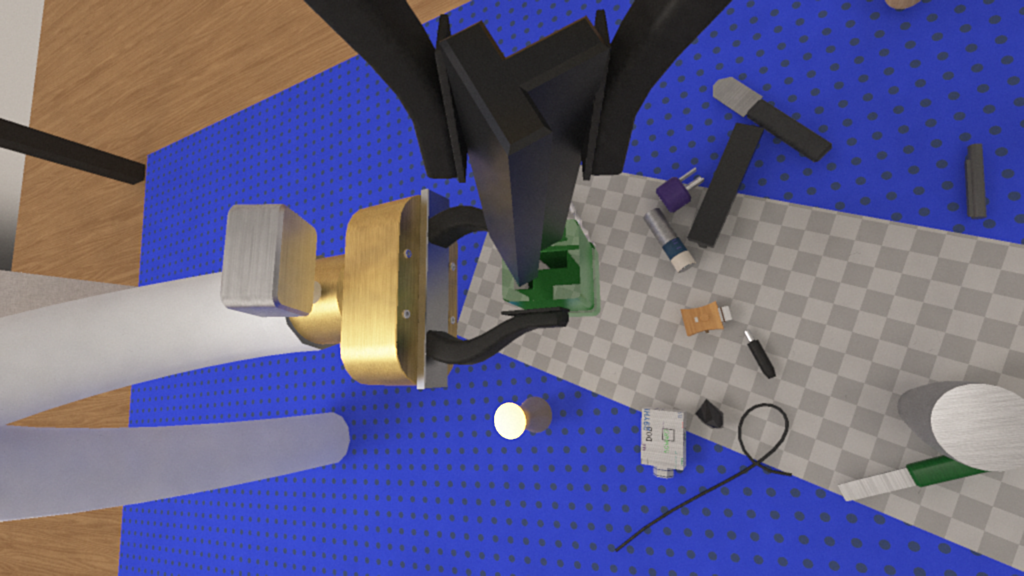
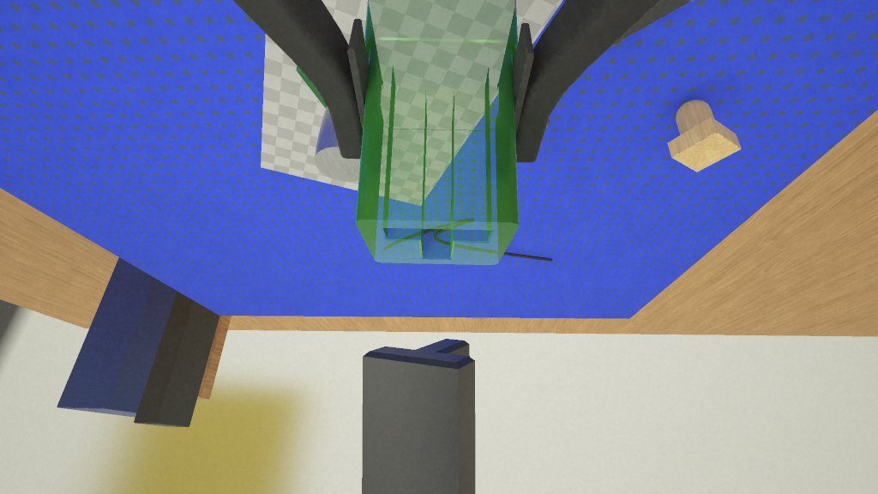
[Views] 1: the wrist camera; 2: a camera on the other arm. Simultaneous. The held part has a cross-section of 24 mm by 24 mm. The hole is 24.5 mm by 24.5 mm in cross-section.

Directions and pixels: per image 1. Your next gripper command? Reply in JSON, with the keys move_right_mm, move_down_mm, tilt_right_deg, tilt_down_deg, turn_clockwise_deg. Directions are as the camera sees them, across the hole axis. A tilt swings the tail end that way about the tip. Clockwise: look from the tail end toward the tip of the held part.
{"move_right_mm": -2.2, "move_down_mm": 0.0, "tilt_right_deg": -15, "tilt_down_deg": 1, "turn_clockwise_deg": 29}
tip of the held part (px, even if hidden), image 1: [530, 247]
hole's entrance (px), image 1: [539, 260]
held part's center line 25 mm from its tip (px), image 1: [531, 227]
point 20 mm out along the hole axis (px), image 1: [528, 250]
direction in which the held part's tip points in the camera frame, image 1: [0.03, 0.19, 0.98]
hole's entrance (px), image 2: [436, 246]
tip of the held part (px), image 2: [434, 347]
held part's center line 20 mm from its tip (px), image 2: [434, 432]
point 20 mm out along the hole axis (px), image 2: [435, 326]
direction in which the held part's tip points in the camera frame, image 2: [0.00, -1.00, 0.04]
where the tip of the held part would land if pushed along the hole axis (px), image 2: [436, 248]
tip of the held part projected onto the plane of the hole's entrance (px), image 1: [544, 260]
